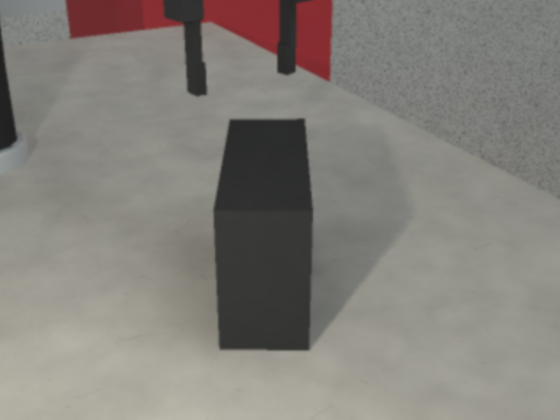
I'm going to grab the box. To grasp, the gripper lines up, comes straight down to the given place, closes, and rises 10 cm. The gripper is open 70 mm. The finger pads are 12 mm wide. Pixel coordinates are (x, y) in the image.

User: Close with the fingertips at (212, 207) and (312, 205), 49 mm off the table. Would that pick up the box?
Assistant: Yes.
